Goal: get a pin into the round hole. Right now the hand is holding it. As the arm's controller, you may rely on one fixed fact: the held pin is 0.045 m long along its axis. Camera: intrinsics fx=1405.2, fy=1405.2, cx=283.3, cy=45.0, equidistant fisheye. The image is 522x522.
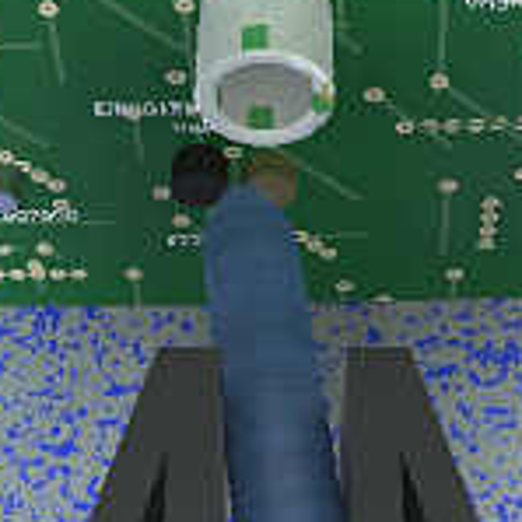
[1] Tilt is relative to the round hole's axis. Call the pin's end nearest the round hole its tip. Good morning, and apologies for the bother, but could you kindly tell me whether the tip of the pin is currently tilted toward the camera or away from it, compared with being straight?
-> Away
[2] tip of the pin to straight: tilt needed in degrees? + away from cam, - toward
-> -4°
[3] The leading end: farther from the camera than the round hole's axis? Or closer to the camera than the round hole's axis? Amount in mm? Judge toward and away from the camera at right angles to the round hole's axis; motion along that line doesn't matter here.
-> 0.5 mm closer
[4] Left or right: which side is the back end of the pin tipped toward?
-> Right
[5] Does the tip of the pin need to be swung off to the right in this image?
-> Yes.
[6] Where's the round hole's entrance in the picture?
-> (264, 102)
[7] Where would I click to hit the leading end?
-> (242, 198)
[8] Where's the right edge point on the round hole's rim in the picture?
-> (314, 102)
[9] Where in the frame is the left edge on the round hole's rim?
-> (214, 101)
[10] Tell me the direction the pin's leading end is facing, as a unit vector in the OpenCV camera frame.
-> [-0.12, -0.65, 0.75]
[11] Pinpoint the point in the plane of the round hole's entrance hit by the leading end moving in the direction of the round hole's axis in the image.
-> (245, 97)
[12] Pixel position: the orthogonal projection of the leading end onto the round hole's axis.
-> (263, 202)
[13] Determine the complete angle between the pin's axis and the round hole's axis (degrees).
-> 8
